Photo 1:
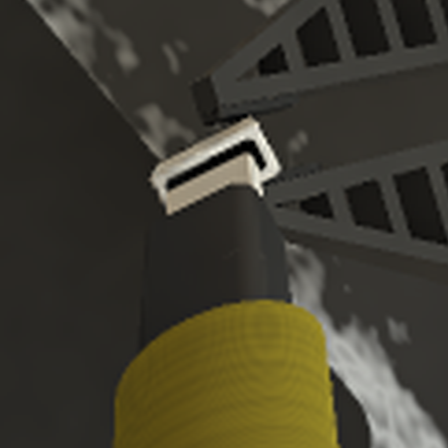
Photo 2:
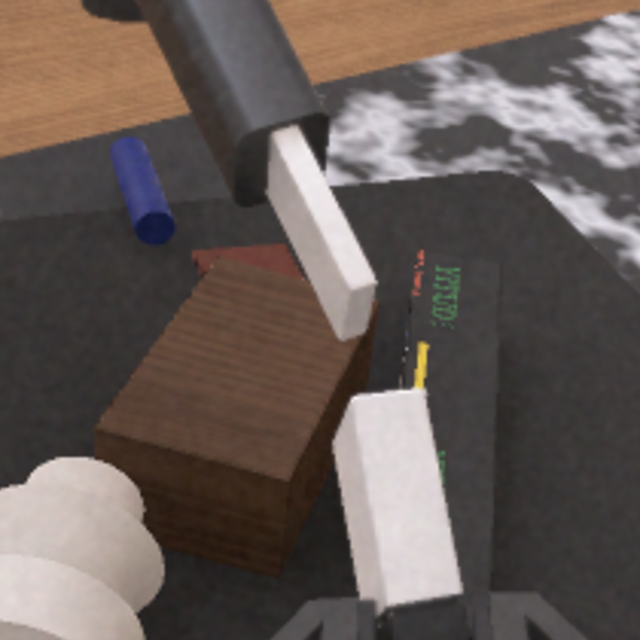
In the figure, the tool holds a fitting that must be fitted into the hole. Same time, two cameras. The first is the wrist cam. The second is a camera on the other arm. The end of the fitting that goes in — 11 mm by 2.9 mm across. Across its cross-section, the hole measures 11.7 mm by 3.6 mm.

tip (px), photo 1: (213, 181)
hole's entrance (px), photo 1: (215, 174)
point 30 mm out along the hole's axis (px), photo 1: (216, 197)
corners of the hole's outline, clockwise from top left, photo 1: (166, 183), (250, 139), (264, 165), (180, 209)
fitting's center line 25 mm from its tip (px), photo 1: (216, 266)
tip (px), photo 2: (358, 312)
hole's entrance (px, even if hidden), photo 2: (375, 415)
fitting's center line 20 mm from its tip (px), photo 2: (274, 147)
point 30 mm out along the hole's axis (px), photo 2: (323, 130)
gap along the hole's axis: 11 mm
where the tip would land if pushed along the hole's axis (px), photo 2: (377, 415)
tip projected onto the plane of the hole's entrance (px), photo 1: (213, 174)
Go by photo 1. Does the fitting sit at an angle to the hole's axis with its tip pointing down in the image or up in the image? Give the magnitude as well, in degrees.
16° up
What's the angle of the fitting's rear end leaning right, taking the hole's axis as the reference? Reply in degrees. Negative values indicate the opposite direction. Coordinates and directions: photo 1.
0
